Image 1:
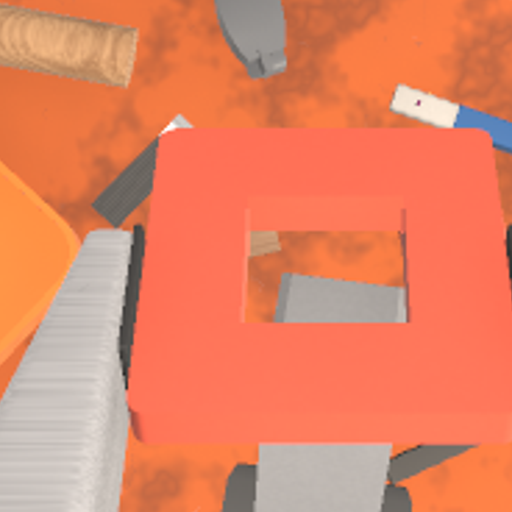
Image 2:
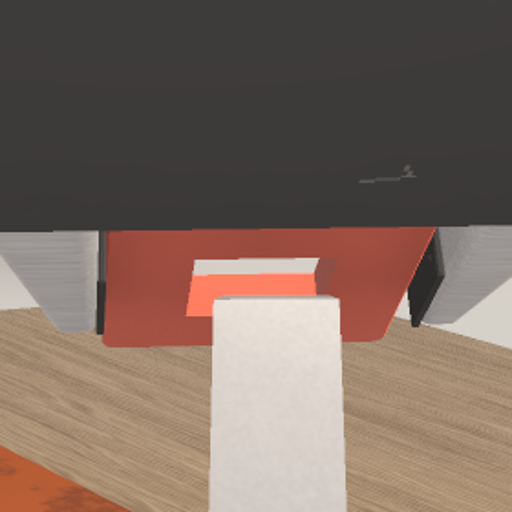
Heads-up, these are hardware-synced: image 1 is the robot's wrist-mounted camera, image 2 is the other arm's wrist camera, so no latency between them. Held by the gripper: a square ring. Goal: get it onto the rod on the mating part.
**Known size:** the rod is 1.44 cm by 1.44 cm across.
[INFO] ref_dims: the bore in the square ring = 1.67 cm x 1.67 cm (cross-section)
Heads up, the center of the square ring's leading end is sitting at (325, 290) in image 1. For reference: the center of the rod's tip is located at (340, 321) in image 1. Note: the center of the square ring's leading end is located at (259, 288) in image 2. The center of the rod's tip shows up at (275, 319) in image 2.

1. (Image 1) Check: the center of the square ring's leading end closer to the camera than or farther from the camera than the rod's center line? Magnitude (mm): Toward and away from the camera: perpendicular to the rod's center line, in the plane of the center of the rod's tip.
0 mm

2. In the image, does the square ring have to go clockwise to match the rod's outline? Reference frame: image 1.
Yes.

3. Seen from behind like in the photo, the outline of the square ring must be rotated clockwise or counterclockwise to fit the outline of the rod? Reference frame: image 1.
clockwise

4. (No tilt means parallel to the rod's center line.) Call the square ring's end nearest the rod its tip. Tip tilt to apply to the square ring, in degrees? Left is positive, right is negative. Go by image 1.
+4°

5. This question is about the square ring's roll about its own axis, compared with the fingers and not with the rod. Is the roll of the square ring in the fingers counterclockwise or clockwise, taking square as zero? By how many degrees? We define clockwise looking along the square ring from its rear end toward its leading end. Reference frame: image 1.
0°

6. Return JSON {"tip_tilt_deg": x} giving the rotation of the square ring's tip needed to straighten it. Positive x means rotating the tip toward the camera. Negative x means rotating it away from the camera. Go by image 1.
{"tip_tilt_deg": 5}

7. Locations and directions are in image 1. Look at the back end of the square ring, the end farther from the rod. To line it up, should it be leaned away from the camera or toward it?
Away

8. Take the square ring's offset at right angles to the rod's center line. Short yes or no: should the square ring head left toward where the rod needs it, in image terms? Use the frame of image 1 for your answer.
No

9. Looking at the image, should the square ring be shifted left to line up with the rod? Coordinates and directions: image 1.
No
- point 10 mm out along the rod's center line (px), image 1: (348, 256)
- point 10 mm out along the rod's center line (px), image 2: (275, 246)
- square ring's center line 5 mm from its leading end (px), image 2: (256, 250)
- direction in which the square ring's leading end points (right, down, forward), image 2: [0.07, 0.85, -0.52]
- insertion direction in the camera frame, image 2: [0.01, 0.80, -0.59]
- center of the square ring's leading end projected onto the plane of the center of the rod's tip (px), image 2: (259, 319)
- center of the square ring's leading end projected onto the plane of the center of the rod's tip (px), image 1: (322, 317)

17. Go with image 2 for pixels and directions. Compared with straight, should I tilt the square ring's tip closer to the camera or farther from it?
Closer to the camera.

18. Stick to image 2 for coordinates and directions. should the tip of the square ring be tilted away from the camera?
no

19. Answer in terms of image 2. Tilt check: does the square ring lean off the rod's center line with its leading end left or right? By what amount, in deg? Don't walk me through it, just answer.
4° right

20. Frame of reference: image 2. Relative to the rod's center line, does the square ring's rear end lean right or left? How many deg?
4° left
